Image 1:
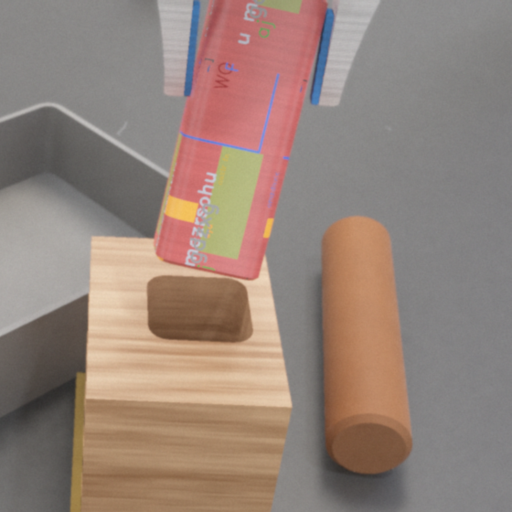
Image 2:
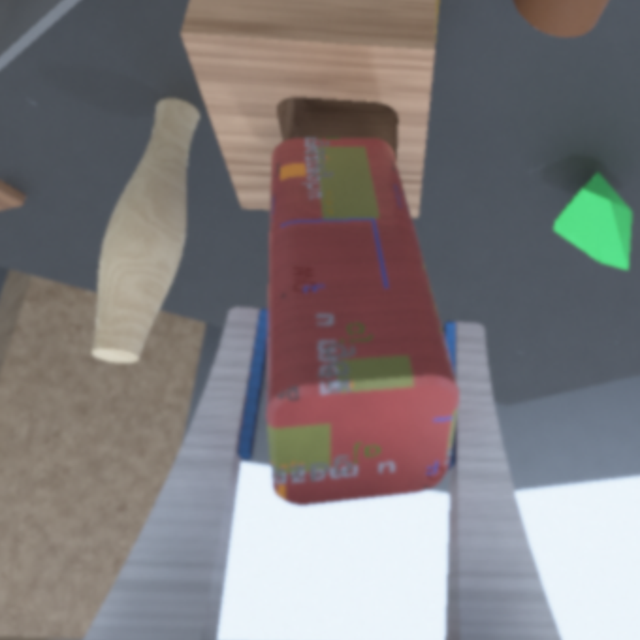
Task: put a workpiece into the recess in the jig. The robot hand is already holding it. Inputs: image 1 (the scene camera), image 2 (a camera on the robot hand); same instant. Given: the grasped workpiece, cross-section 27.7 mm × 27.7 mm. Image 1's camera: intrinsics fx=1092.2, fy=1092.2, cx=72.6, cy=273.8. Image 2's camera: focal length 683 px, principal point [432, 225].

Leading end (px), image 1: [203, 263]
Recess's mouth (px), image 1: [198, 307]
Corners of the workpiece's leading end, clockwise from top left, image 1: [155, 245], [244, 264], [256, 282], [159, 261]
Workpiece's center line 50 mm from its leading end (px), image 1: [248, 79]
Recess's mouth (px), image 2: [339, 136]
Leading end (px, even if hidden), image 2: [333, 188]
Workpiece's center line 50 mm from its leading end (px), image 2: [351, 340]
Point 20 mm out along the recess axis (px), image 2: [331, 206]
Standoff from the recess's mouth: 15.3 mm
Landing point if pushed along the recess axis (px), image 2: [339, 136]
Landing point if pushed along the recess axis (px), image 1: [198, 307]
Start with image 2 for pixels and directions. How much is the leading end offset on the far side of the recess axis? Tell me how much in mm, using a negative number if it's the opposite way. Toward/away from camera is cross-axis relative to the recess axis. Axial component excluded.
-0.3
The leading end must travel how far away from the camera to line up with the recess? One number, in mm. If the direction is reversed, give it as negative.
0.3
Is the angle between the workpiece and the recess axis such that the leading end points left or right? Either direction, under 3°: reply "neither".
Left
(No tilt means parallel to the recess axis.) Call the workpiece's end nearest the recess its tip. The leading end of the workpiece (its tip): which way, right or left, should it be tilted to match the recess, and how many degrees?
Right, 7°
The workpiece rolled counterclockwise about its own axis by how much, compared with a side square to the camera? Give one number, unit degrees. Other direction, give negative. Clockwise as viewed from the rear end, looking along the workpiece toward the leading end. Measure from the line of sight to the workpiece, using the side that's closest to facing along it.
-6
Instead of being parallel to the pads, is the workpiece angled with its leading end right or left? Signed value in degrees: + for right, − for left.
-9
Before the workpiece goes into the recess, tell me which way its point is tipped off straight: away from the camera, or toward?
Away
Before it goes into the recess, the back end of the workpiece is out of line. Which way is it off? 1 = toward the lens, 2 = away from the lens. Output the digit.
1
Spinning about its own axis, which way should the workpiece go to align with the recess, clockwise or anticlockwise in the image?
It should go anticlockwise.
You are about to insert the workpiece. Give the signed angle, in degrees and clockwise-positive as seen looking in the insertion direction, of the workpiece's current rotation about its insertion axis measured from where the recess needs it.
+3°
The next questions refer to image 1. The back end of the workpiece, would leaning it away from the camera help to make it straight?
No
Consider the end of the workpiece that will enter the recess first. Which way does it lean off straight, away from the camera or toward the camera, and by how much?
Toward the camera, 27°
